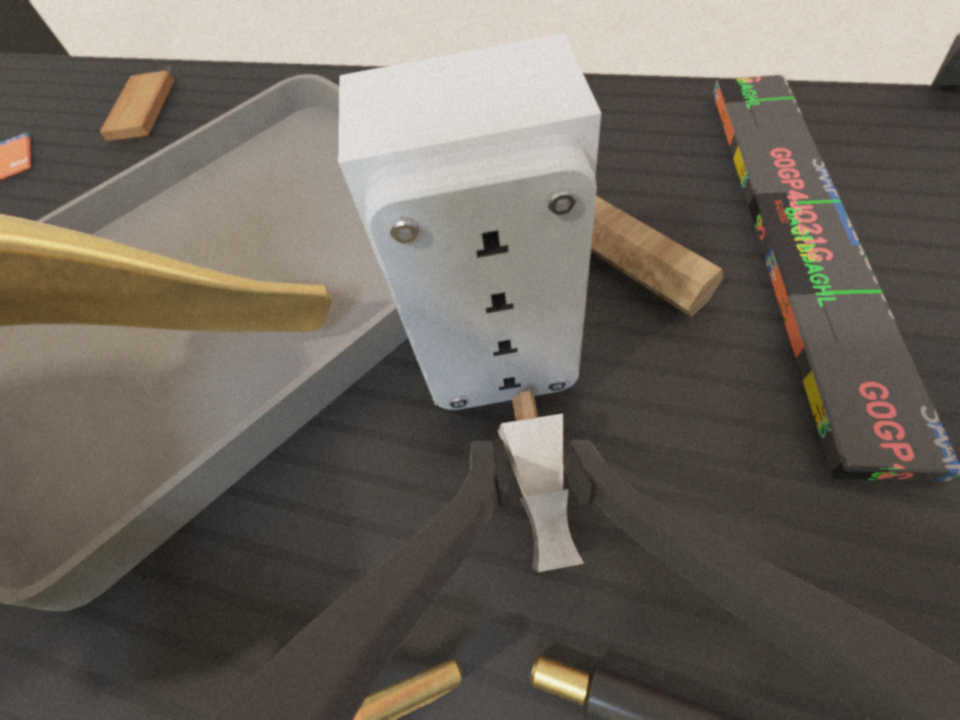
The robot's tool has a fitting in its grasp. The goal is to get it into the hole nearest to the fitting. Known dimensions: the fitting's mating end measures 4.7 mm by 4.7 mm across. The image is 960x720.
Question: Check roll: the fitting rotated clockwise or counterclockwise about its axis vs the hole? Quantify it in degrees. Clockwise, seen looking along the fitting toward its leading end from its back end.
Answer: 6 degrees clockwise
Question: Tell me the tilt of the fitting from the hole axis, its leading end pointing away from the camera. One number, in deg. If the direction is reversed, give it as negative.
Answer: -17
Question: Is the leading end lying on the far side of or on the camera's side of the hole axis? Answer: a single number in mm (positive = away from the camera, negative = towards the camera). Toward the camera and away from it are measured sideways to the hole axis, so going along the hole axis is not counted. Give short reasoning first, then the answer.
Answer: Leading end at (523, 394), hole at (509, 383)
Gap along the axis ≈ 5.0 mm
Pushed straight in, it lands at (519, 374)
Its miss has a component of 6.3 px towards the camera
Scale that way ≈ 2.22 px/mm
Offset = 6.3 / 2.22 = 2.8 mm
So: -2.8
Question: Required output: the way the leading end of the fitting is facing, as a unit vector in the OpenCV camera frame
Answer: [-0.17, -0.95, 0.28]
